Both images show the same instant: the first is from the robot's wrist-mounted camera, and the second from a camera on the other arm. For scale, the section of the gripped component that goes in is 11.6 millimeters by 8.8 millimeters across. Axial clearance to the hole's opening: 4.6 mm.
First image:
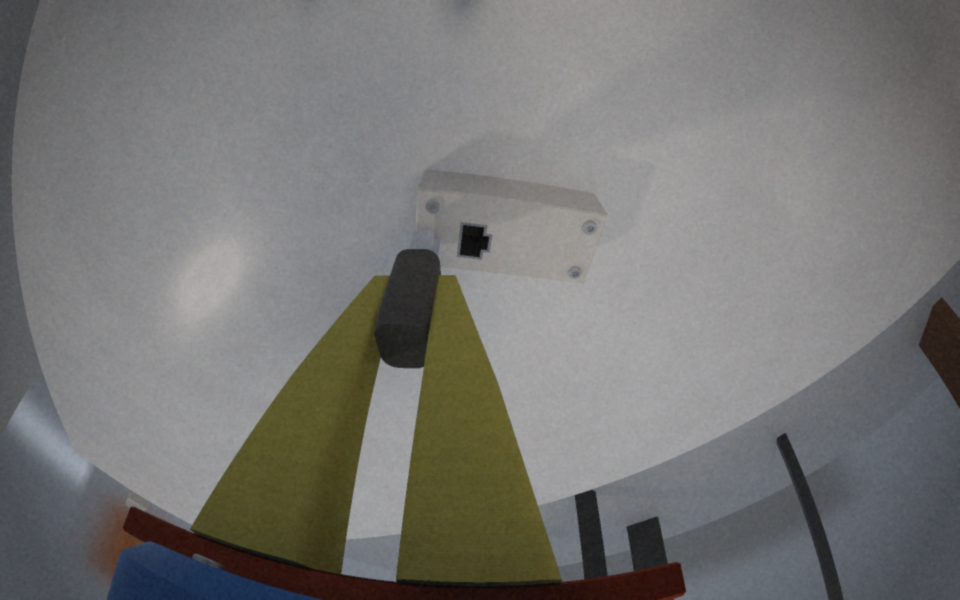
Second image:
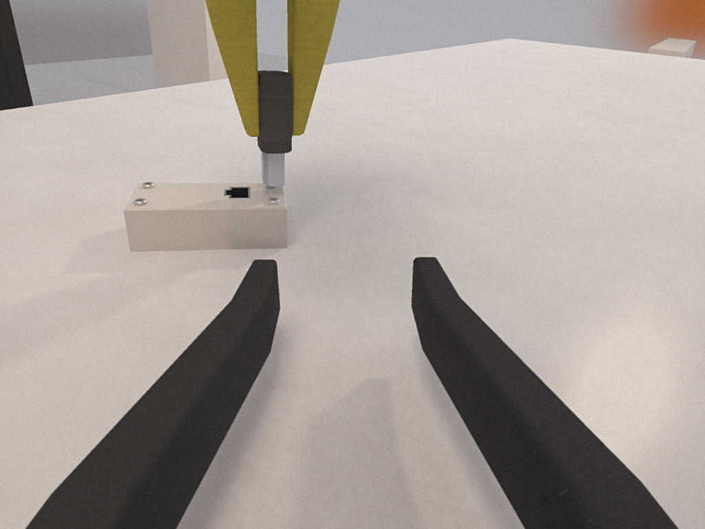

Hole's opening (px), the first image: [471, 241]
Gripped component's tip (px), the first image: [425, 245]
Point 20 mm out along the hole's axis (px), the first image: [470, 275]
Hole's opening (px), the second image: [239, 192]
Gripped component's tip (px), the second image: [274, 182]
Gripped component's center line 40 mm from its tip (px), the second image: [273, 88]
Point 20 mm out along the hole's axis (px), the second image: [237, 148]
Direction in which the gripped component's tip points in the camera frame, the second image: [-0.06, 0.89, 0.45]
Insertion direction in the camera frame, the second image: [-0.06, 0.88, 0.48]
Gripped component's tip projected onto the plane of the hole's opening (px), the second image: [274, 191]
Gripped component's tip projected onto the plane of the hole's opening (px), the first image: [427, 238]

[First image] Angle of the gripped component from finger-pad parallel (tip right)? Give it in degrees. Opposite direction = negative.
1

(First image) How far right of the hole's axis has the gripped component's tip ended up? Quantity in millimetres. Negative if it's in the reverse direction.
-15

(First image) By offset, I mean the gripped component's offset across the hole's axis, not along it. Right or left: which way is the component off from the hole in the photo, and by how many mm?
Left, 15 mm

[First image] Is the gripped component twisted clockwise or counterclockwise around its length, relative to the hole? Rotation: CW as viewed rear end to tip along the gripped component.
Counterclockwise

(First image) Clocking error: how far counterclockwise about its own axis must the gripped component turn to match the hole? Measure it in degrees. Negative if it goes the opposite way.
-8

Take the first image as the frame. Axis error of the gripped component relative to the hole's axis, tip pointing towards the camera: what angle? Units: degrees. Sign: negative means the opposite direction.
2

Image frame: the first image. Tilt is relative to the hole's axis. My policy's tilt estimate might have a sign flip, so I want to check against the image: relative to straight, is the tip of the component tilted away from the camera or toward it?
The tip is tilted toward the camera.

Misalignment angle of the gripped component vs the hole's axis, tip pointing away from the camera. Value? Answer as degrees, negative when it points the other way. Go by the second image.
-2

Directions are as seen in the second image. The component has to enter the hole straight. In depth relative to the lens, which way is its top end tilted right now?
Away from the lens
